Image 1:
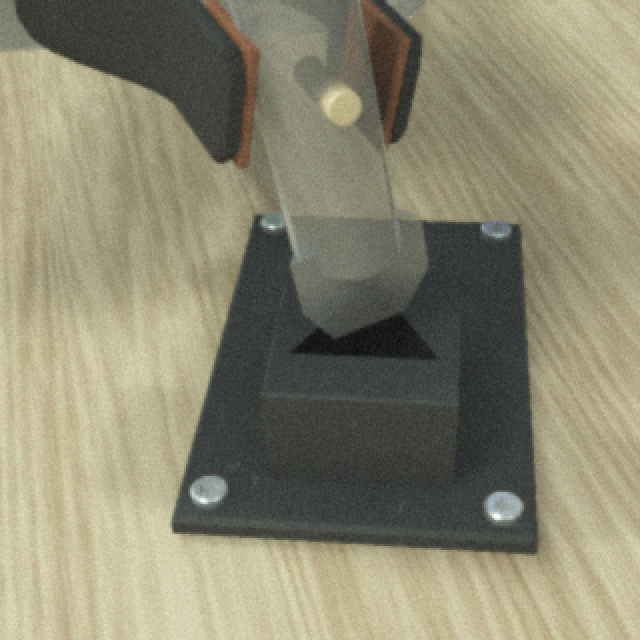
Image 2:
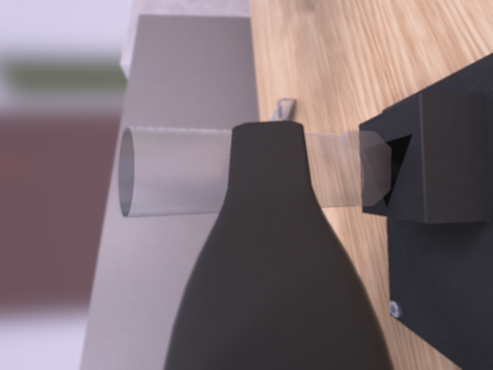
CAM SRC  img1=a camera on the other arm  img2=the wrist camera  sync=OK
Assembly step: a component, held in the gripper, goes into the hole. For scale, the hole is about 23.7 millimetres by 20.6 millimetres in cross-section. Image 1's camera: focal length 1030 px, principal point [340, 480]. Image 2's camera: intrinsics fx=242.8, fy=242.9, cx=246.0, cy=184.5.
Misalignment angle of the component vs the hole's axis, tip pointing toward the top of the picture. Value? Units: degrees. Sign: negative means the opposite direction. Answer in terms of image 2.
-1

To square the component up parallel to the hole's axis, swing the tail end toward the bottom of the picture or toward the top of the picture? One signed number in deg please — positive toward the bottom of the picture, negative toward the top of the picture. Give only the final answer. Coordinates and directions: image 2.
1

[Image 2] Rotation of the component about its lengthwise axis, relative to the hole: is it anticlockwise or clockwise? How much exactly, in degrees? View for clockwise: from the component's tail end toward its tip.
anticlockwise, 26°

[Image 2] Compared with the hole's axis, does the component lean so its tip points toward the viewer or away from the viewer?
away

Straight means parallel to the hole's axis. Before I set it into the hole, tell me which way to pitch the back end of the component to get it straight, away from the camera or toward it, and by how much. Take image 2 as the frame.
Away from the camera by 10°

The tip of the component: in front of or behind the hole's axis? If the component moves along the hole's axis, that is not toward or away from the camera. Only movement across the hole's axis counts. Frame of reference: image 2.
in front

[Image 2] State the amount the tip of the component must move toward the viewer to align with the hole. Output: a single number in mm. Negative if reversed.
-1.1
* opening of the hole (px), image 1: [367, 329]
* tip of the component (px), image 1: [361, 313]
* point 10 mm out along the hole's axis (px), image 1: [367, 277]
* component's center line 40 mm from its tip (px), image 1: [308, 71]
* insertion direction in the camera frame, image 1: [0.02, 0.69, 0.72]
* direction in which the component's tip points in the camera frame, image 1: [0.19, 0.69, 0.70]
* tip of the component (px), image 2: [381, 169]
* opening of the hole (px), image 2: [385, 164]
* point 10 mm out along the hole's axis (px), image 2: [354, 164]
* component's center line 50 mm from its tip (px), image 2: [221, 170]
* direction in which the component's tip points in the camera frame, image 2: [0.97, -0.02, 0.25]
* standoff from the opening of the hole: 2.0 mm
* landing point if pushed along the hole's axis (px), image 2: [387, 169]
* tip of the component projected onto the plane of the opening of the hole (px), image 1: [361, 323]

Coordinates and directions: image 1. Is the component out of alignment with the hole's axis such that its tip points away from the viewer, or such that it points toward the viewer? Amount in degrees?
toward, 1°
